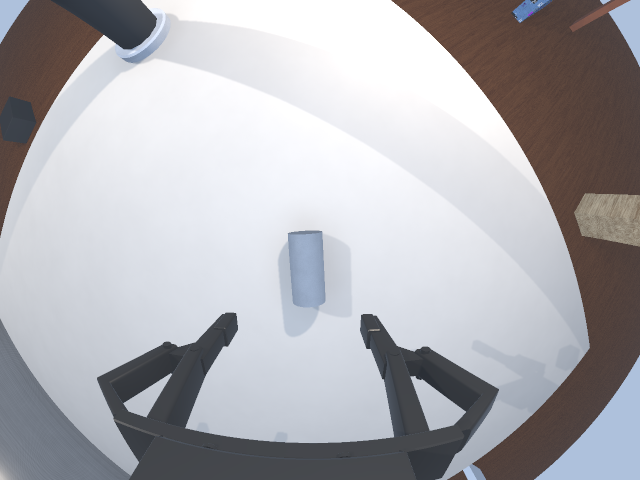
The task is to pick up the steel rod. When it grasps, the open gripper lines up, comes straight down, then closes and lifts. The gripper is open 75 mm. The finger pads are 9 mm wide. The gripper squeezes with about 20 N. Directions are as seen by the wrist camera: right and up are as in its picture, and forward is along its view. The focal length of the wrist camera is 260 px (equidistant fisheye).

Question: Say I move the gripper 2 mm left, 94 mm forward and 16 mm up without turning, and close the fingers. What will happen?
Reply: The fingers miss it, and close on air.

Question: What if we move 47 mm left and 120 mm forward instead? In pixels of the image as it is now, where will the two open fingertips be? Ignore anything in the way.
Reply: (230, 285) and (298, 287)

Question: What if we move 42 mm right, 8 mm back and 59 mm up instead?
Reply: (304, 222) and (433, 224)
